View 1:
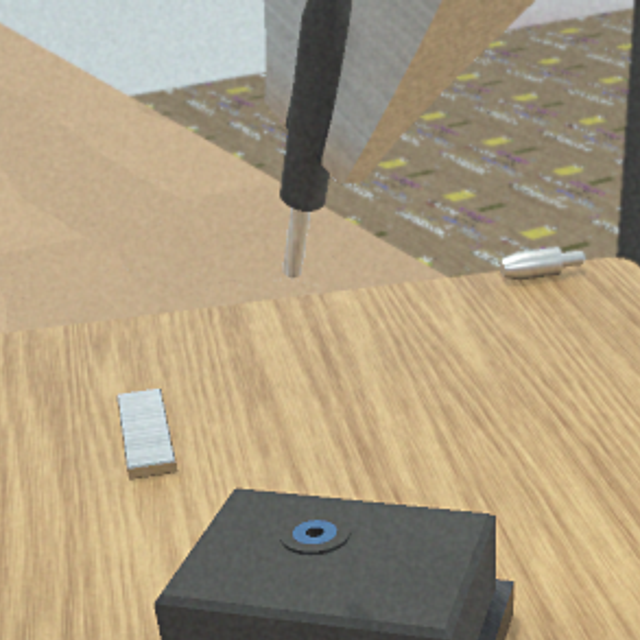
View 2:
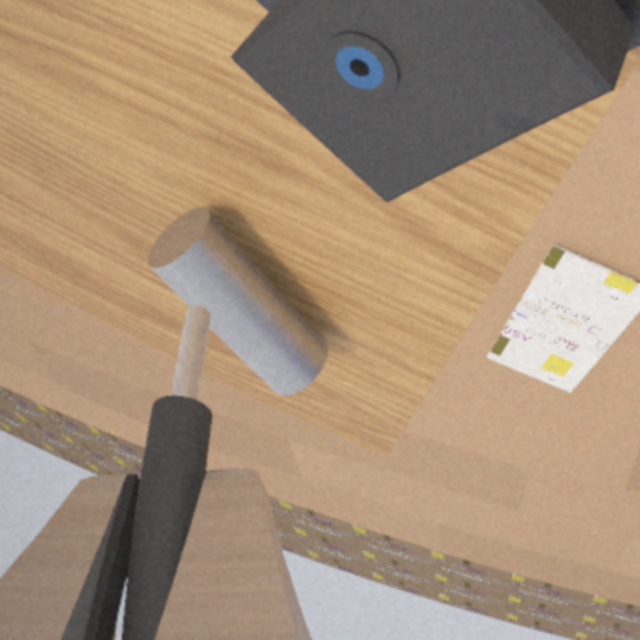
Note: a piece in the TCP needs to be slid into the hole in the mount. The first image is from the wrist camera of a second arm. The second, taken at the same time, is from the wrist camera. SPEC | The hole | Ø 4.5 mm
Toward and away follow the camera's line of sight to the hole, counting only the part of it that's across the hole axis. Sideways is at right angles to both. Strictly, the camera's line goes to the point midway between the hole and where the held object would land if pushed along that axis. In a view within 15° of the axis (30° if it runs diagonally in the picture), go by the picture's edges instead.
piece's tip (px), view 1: [291, 273]
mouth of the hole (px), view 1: [314, 532]
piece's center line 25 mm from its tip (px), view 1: [307, 165]
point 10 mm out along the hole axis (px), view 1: [311, 495]
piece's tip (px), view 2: [199, 311]
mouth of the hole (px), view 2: [359, 67]
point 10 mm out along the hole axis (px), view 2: [338, 99]
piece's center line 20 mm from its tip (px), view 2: [180, 424]
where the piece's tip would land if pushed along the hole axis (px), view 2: [358, 64]
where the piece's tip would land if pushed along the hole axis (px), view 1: [317, 530]

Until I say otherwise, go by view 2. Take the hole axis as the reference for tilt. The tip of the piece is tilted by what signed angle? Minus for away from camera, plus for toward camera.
-14°

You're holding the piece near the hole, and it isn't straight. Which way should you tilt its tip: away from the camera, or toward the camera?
toward

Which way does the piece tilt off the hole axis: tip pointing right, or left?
left

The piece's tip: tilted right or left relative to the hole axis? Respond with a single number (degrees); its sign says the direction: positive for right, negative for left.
-16

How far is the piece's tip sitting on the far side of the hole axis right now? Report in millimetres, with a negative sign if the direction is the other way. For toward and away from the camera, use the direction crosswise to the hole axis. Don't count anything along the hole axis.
-0.6

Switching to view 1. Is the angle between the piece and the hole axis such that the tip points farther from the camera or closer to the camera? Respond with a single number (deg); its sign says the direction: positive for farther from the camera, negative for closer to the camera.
+18

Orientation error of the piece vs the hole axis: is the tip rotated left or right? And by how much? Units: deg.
11° left

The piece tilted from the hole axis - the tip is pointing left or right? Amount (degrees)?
11° left
